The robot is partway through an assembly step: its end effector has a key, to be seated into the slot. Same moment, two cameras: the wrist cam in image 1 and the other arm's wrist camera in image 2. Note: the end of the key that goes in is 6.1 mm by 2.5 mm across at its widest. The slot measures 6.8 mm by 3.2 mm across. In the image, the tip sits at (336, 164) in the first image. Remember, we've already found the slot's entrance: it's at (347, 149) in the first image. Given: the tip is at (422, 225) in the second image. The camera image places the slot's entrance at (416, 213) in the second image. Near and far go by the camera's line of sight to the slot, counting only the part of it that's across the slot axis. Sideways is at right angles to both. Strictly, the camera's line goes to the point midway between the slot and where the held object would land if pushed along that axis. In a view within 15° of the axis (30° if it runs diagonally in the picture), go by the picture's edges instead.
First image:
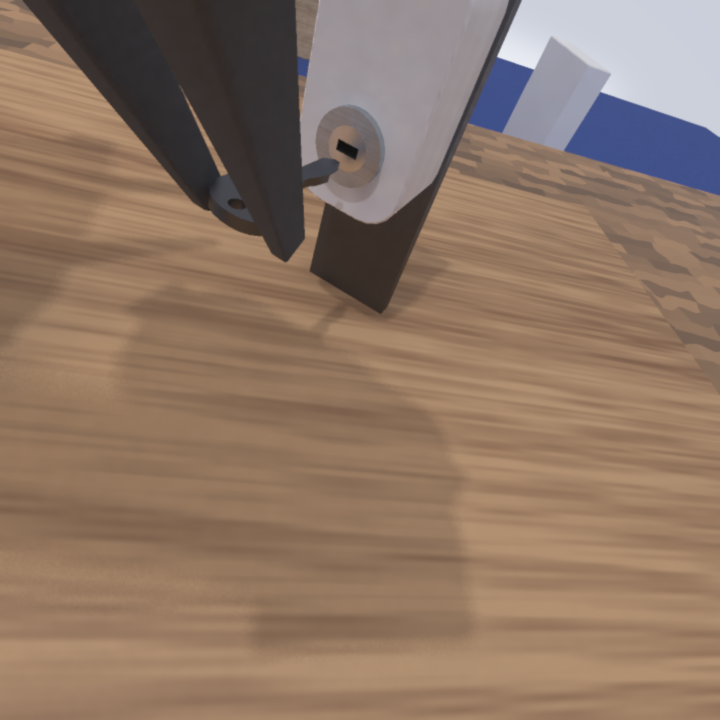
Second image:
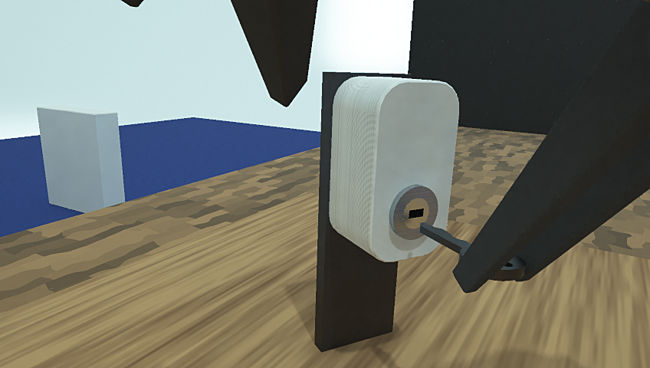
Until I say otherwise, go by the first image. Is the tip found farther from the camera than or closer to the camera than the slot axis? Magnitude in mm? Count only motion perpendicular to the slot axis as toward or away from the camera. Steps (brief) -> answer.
The first image: tip at (336, 164), slot at (347, 149)
The second image: tip at (422, 225), slot at (416, 213)
Let g be the gap along the axis, d the offset away from the first image's camera, and s the offset downward in the first image
s ≈ 2.3 mm
In the first image it looks 4.4 mm out along the axis: 0.54 g + 0.84 d - 0.01 s = 4.4
In the second image it looks 3.8 mm out along the axis: 0.68 g - 0.22 d + 0.7 s = 3.8
Solving: g = 4.1 mm, d = 2.6 mm
So: farther, 2.6 mm

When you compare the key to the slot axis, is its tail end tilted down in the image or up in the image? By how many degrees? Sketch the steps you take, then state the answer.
Tip at (336, 164)
30 mm back along its center line: (267, 196)
If it were straight, that would be at (271, 199)
The difference has a component of 3.9 px up in the image
At about 4.65 px/mm, that's 3.9 / 4.65 = 0.8 mm
Its tail end leans asin(0.8 / 30) = 2° that way, so its tip points down in the image
So: up, 2°

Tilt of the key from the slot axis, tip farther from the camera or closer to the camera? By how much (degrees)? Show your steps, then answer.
If it were straight, the key would be seen about 35° from end-on
It's seen about 36° from end-on
Its tail end leans 36 - 35 = 1° farther from the camera, so its tip points closer to the camera
So: closer, 1°
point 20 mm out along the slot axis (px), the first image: (308, 168)
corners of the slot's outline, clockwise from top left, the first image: (338, 138), (358, 149), (355, 160), (335, 149)
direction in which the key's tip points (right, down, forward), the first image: [0.50, -0.55, 0.66]
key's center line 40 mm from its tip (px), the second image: (503, 269)
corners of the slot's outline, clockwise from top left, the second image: (409, 210), (423, 208), (422, 216), (408, 218)
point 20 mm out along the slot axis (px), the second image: (453, 230)
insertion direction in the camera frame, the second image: [-0.47, -0.25, 0.84]
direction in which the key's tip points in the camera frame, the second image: [-0.44, -0.26, 0.86]
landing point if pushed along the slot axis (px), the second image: (414, 222)
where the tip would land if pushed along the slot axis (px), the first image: (343, 161)

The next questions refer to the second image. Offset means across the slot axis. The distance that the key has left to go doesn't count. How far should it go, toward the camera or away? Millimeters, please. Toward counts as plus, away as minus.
+1.4 mm

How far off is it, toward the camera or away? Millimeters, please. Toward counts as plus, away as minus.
-1.4 mm

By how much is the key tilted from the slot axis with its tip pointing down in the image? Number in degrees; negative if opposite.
-1

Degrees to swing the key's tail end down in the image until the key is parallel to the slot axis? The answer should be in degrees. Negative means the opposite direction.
-1
